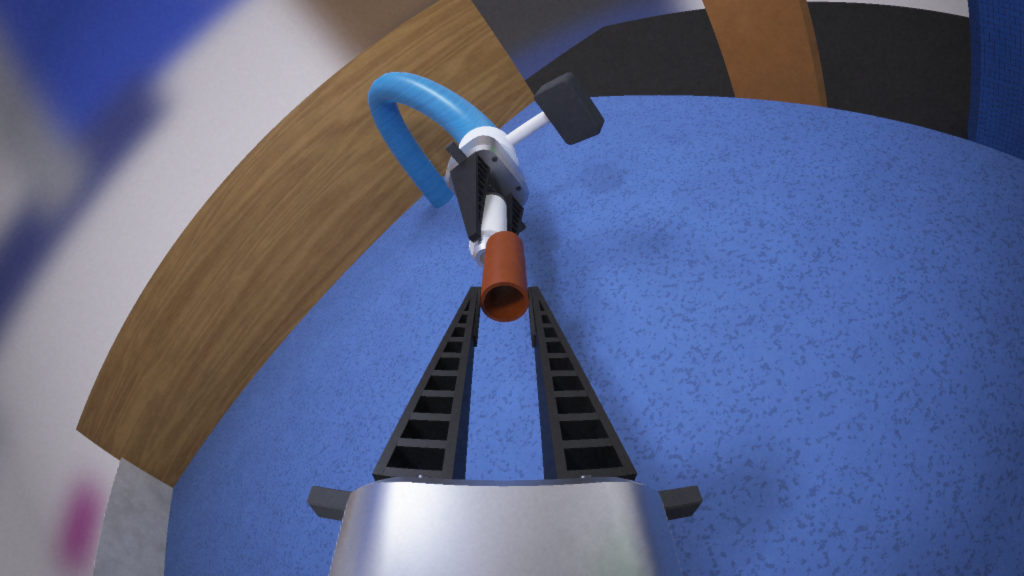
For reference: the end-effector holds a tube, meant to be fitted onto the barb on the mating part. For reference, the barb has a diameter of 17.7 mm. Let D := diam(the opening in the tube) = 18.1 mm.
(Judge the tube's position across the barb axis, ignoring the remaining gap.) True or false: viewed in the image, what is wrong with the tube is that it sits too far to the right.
True

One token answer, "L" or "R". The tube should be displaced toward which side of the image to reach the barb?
L

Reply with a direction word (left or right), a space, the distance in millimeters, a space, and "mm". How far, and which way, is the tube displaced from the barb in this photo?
right 10.0 mm

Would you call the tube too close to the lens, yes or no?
Yes

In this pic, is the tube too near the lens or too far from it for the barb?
Too near
